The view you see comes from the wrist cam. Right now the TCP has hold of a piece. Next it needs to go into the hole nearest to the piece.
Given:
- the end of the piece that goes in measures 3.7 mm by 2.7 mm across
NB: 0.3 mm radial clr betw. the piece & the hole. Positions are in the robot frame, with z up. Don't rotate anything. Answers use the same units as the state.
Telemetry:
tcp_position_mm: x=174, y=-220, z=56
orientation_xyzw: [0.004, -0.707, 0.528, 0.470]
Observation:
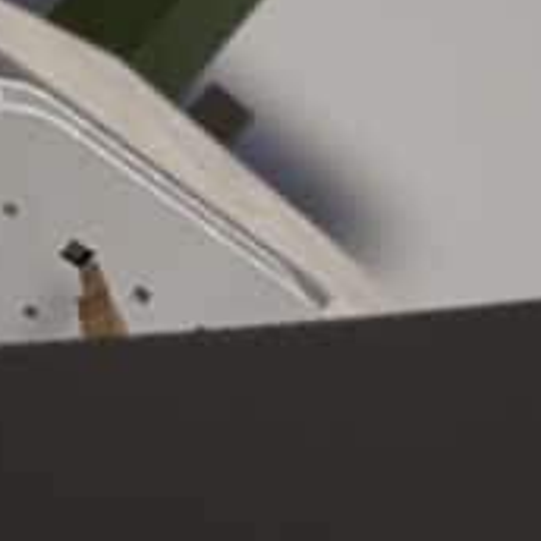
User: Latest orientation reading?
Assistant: [0.004, -0.707, 0.528, 0.470]
